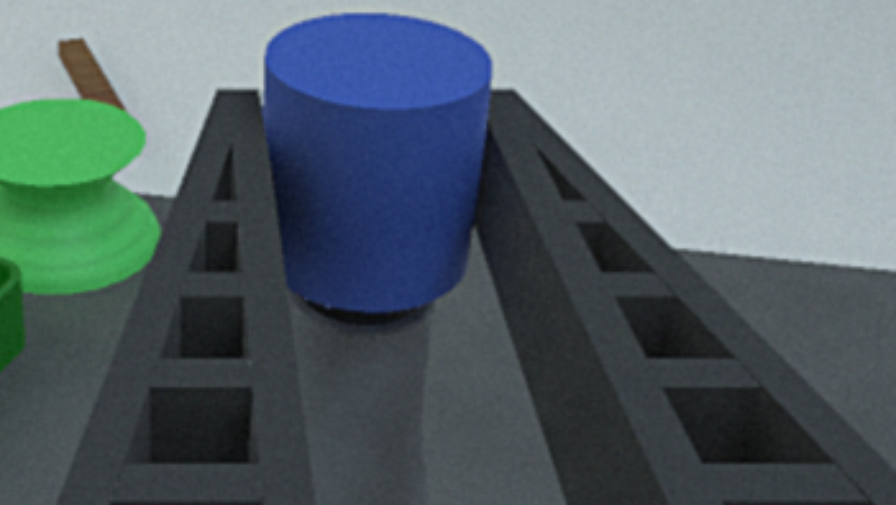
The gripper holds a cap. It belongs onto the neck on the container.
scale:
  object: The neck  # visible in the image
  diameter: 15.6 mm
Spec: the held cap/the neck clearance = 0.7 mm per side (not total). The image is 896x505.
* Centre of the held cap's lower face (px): [362, 252]
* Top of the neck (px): [359, 289]
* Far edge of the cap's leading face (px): [366, 199]
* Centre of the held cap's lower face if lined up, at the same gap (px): [362, 253]

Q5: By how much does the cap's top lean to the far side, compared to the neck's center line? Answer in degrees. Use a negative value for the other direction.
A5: 0

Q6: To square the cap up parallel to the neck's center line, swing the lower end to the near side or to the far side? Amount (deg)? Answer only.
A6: 0°
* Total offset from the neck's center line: 0.3 mm
